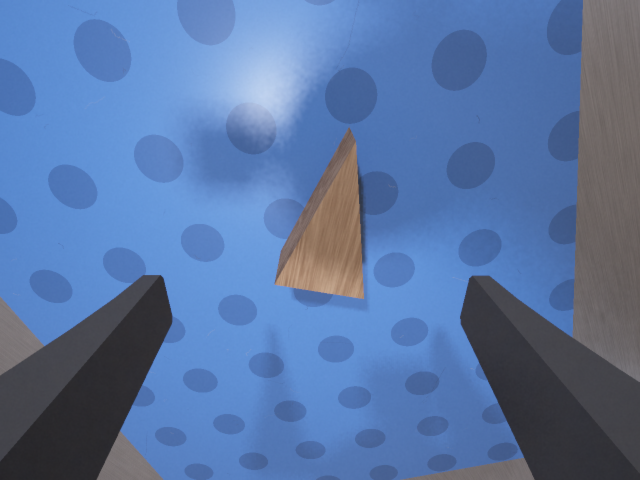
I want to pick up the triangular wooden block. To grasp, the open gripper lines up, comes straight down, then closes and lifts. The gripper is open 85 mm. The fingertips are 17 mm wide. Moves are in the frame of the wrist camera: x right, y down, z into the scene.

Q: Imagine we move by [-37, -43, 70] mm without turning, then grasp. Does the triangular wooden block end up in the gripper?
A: No.

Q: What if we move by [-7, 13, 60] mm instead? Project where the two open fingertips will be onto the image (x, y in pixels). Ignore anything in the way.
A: [210, 304] and [396, 305]
